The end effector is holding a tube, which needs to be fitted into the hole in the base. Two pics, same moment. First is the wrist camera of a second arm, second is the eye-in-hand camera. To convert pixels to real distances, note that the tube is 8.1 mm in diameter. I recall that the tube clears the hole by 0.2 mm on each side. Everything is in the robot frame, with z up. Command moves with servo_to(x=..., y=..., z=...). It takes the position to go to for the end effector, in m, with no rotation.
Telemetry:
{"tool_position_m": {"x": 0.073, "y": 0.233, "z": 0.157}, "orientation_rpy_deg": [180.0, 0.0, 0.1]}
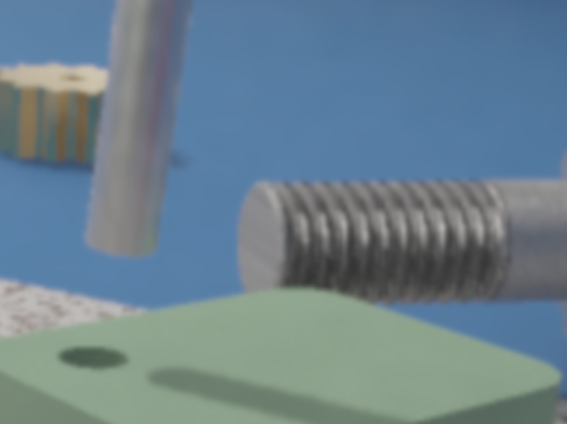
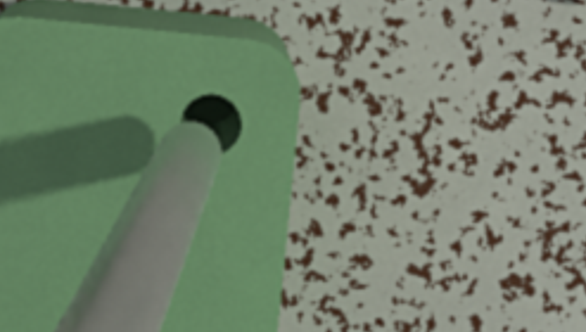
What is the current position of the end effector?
{"x": 0.073, "y": 0.233, "z": 0.157}
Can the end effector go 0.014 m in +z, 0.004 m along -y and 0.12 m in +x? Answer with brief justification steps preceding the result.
Now at {"x": 0.073, "y": 0.233, "z": 0.157}
Move by {"x": 0.120, "y": -0.004, "z": 0.014}
x: 0.073 + 0.120 = 0.193
y: 0.233 - 0.004 = 0.229
z: 0.157 + 0.014 = 0.171
So: servo_to(x=0.193, y=0.229, z=0.171)
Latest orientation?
[180.0, 0.0, 0.1]
